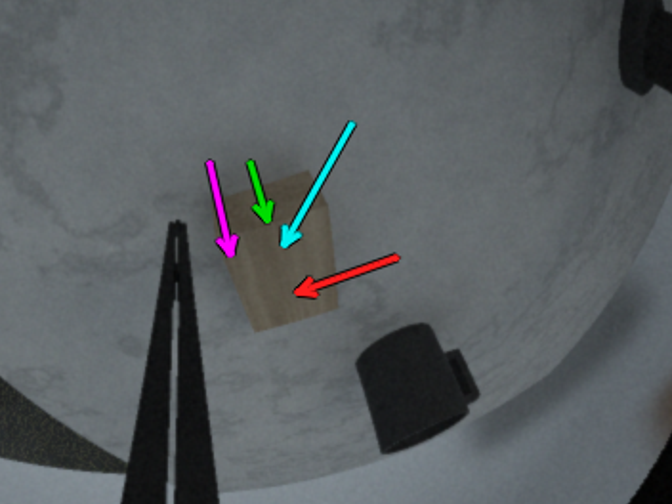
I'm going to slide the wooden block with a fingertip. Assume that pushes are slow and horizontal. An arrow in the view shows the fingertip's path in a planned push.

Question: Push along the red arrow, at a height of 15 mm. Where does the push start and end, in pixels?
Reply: From [396, 257] to [298, 292]

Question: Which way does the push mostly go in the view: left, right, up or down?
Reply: left

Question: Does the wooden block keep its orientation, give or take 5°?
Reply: No
